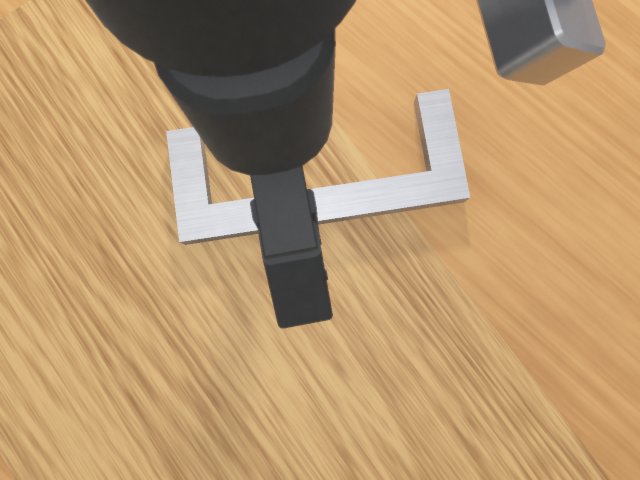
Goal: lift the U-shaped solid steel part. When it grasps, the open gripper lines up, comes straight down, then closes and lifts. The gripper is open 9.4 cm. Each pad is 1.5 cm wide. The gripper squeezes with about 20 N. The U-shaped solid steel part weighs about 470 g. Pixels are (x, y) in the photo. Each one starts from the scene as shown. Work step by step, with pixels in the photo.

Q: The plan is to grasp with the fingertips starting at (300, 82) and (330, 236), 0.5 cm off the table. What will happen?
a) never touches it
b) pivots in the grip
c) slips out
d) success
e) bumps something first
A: Way in: clear.
The fingers overlap it by 0.8 cm from their tips.
Width at the pads: 1.8 cm
Once gripped, the pads press on it head-on.
Weight: about 470 g
Center of mass: (319, 186), 1.2 cm horizontally from the middle of where it's gripped
The pads can hold that.
Answer: d

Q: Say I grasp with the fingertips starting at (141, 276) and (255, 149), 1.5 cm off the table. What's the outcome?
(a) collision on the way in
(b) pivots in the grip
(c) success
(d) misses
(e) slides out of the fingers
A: Way in: clear.
Between the pads: nothing. They close 0.3 cm short of it.
Answer: d

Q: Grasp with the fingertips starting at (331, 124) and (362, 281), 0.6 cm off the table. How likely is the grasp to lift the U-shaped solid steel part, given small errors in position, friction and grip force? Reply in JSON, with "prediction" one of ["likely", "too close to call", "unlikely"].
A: Way in: clear.
The fingers overlap it by 0.7 cm from their tips.
Width at the pads: 1.8 cm
Once gripped, the pads press on it head-on.
Weight: about 470 g
Center of mass: (319, 186), 1.8 cm horizontally from the middle of where it's gripped
The pads can hold that.
Answer: {"prediction": "likely"}

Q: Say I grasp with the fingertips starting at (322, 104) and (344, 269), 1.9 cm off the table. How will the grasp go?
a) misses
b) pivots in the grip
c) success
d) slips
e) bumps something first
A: Way in: clear.
Between the pads: nothing. They close 0.7 cm short of it.
Answer: a

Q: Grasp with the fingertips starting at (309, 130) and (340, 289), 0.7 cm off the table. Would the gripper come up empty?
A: Way in: clear.
The fingers overlap it by 0.5 cm from their tips.
Width at the pads: 1.8 cm
Once gripped, the pads press on it head-on.
Weight: about 470 g
Center of mass: (319, 186), 1.2 cm horizontally from the middle of where it's gripped
The pads can hold that.
Answer: No
